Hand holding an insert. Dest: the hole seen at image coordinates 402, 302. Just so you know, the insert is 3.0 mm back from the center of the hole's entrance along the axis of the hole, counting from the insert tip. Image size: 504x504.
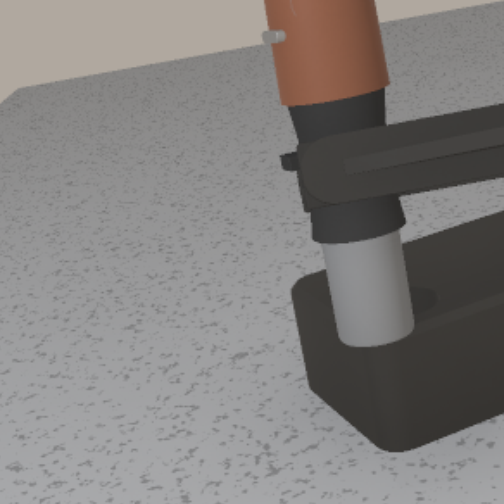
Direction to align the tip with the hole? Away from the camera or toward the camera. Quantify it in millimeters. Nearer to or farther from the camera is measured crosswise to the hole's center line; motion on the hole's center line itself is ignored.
Away, 22 mm
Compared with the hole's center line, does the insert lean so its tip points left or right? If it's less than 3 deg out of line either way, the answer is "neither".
neither
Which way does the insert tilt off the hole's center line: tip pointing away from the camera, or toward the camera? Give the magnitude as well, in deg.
Toward, 5 deg
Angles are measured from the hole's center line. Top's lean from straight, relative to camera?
5° away from the camera.
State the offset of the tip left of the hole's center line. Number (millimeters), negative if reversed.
7
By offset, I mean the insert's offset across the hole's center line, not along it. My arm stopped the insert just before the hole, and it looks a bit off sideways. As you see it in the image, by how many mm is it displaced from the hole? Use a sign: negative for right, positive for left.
+7 mm
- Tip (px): (377, 333)
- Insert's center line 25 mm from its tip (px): (357, 221)
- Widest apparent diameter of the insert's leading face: 73 px
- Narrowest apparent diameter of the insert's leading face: 24 px
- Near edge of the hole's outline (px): (404, 316)
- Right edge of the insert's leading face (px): (413, 327)
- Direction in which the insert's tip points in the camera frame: [0.19, 0.93, 0.33]
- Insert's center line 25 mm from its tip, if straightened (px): (359, 223)
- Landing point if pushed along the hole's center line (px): (379, 345)
